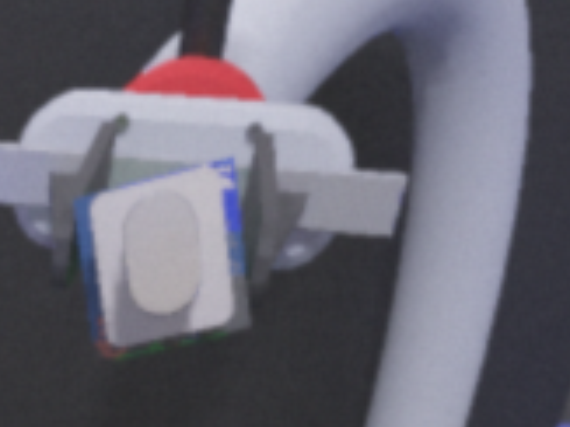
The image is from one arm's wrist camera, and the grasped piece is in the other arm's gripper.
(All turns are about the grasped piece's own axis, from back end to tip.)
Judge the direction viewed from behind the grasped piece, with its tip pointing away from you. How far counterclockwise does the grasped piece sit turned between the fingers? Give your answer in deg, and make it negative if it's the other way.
-18
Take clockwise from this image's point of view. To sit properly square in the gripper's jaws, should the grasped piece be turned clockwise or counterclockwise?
Clockwise
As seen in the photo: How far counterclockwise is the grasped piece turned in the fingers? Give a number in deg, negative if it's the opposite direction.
18
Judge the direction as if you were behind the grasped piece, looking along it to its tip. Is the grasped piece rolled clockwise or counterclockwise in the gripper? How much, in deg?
Clockwise, 18 degrees
